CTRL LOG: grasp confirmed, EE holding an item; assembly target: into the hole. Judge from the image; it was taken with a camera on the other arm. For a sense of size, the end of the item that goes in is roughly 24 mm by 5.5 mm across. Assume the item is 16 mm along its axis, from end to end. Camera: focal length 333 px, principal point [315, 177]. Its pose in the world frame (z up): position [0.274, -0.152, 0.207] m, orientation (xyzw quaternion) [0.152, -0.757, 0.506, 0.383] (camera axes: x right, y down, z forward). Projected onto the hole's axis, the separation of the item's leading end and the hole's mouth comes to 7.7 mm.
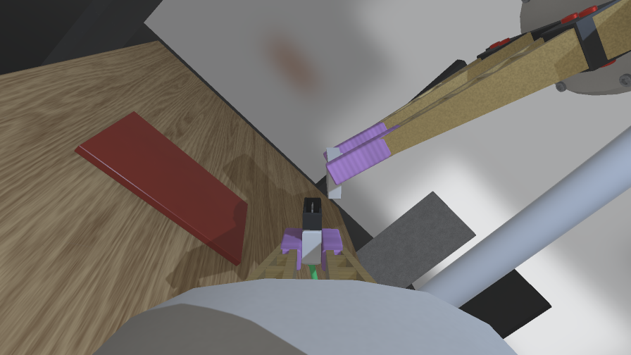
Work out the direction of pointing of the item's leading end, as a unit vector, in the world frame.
[-0.72, 0.11, -0.68]

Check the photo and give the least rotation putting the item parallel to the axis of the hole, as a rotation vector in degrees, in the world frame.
[6, -2, -6]

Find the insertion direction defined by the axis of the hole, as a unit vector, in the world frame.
[-0.68, 0.26, -0.69]

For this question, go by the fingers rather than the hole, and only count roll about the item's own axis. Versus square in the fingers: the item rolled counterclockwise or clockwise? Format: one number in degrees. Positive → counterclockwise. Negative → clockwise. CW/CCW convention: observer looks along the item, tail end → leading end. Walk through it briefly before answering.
Across its leading end, its midline runs from [327, 188] to [339, 188]
Square in the fingers, that would run from [327, 188] to [339, 188]
So it's rolled about 0°
So: 0

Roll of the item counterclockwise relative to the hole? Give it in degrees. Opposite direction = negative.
0

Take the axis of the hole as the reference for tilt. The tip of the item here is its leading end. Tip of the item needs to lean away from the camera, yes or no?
No

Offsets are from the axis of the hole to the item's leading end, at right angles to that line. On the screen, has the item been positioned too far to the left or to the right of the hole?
It has been positioned too far to the right.

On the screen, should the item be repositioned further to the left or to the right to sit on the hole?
It should be repositioned further to the left.

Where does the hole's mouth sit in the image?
[312, 204]

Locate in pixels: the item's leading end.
[333, 188]

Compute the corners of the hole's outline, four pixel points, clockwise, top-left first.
[306, 197], [318, 198], [319, 212], [305, 212]

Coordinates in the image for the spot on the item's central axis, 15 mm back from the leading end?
[333, 157]

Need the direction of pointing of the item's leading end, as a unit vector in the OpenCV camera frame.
[-0.01, 0.94, 0.34]

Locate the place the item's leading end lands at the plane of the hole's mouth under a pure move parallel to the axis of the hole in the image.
[332, 205]

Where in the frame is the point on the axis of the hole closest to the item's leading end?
[312, 188]

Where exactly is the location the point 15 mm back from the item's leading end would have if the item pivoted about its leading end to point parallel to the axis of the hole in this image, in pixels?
[334, 156]
